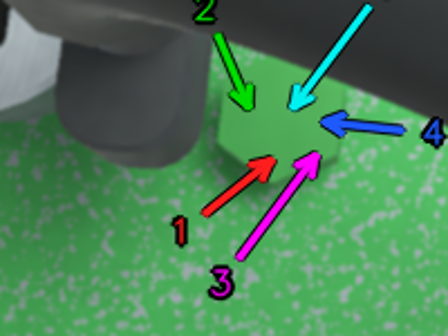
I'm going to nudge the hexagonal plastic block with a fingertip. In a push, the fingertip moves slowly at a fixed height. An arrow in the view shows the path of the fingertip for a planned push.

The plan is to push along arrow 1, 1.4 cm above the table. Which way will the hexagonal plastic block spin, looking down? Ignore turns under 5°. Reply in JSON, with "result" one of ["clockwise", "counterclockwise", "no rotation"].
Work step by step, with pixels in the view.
The push goes from [205, 212] to [270, 160].
In the view, it goes mostly right.
The center of mass is at [283, 119].
The push's line passes below the center of mass.
Pushing right, below the center of mass, turns it counterclockwise.
Answer: {"result": "counterclockwise"}
